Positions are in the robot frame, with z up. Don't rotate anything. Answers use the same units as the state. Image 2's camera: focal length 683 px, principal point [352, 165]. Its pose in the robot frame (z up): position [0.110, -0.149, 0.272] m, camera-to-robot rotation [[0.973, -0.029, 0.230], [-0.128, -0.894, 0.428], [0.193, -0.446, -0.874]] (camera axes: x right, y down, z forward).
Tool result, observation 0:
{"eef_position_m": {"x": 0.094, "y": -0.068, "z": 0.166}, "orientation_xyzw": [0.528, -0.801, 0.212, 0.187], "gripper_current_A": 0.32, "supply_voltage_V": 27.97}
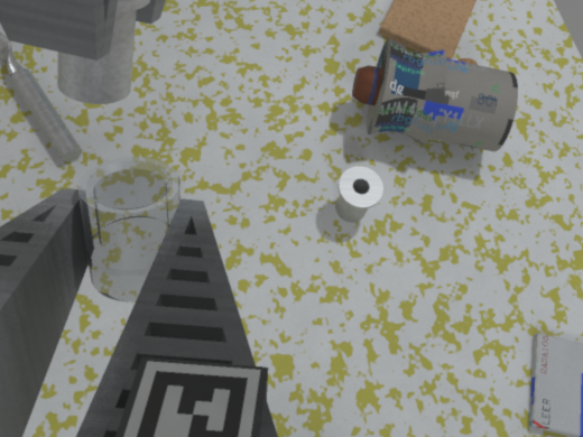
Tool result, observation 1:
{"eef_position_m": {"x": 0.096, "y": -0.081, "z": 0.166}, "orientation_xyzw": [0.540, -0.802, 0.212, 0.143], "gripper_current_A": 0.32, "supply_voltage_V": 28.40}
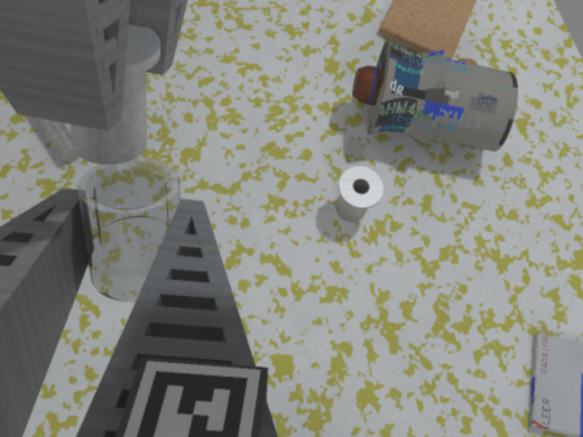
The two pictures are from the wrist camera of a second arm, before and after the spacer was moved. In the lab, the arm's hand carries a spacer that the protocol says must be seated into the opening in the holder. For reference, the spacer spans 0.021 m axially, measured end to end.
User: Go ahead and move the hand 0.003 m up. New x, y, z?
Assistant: {"x": 0.096, "y": -0.081, "z": 0.169}
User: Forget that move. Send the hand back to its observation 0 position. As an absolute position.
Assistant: {"x": 0.094, "y": -0.068, "z": 0.166}
